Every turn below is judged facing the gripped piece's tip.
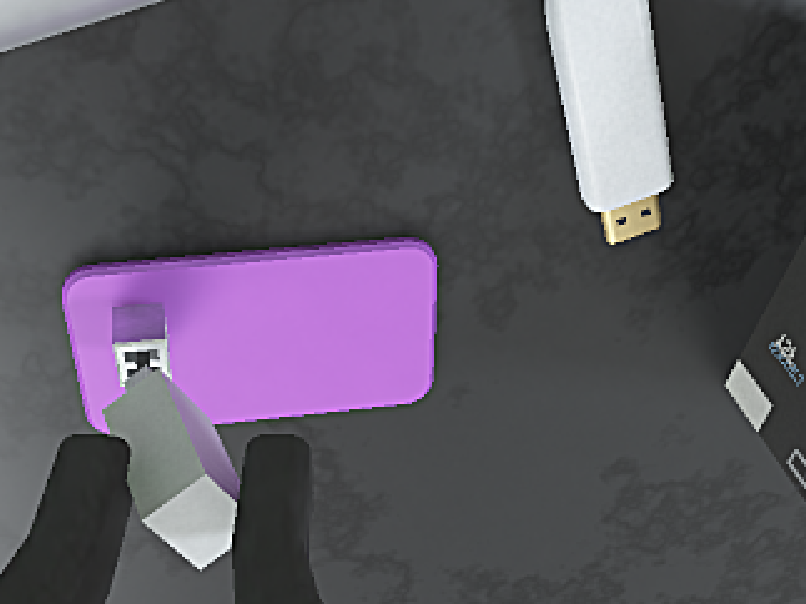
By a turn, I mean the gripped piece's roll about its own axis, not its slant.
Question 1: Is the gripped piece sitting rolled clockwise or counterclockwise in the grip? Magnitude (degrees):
29.1 degrees clockwise
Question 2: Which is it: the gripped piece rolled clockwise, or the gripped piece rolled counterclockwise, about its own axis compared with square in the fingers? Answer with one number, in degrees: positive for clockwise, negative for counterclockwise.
+29.1
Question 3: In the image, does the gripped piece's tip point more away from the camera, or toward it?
Away
